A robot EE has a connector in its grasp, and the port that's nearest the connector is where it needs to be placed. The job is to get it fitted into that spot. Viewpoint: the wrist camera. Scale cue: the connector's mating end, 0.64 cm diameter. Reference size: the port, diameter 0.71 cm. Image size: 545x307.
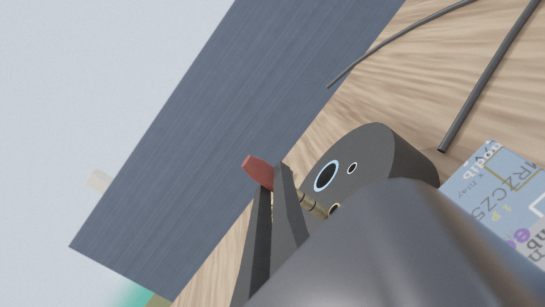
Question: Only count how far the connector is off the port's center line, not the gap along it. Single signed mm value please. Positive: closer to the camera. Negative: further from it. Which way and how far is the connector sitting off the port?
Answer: -1.7
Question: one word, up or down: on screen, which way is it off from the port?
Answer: down
